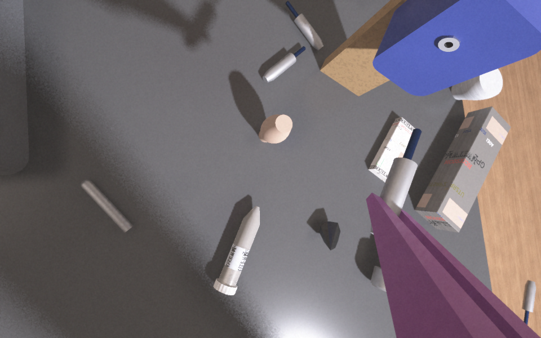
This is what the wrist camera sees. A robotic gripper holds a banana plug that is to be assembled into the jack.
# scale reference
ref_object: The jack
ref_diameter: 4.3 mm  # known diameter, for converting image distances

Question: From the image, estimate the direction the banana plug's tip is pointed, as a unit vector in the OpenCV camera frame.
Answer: [0.42, -0.89, 0.19]
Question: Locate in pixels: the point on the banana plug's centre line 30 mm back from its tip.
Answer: (397, 185)
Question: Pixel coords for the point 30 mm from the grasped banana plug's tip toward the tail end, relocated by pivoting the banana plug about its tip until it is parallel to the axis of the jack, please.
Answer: (397, 185)
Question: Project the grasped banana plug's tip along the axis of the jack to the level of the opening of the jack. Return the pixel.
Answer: (449, 44)
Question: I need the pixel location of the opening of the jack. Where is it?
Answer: (448, 44)
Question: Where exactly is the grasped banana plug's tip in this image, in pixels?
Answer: (417, 129)
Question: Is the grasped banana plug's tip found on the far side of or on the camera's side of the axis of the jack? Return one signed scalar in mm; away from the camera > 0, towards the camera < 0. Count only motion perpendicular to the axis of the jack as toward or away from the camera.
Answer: -0.7
